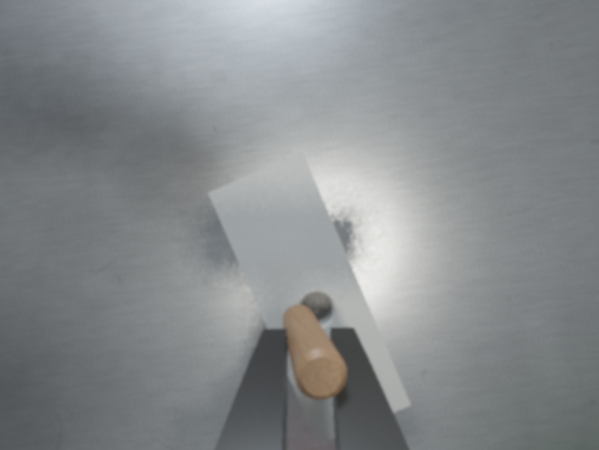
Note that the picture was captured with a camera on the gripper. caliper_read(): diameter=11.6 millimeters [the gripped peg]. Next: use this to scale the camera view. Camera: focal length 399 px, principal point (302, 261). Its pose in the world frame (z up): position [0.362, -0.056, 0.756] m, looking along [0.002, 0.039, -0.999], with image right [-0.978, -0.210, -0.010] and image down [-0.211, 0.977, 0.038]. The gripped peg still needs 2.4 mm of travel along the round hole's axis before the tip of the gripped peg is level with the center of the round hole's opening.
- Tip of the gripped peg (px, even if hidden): (298, 319)
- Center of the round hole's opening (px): (316, 310)
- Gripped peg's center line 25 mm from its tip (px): (305, 337)
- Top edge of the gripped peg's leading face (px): (298, 307)
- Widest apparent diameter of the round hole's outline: 33 px
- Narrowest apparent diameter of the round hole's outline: 32 px
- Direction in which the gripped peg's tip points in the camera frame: [-0.10, -0.06, 0.99]
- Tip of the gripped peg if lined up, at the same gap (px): (316, 311)
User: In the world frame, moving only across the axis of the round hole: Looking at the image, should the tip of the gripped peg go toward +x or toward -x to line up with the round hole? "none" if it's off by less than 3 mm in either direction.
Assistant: -x
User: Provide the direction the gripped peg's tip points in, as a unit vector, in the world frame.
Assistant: [0.11, 0.00, -0.99]
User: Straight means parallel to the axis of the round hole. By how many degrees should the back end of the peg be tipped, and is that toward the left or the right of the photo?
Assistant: 6°, toward the left.
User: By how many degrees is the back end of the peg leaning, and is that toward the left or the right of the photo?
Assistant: 6°, toward the right.
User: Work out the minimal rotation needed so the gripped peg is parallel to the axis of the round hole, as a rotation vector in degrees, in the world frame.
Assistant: [0, 6, 0]
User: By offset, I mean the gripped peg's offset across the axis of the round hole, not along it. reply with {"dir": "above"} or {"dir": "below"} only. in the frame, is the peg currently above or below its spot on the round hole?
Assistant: {"dir": "below"}
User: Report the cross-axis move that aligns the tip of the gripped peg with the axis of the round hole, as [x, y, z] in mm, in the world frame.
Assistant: [-6.1, -4.3, 0.0]
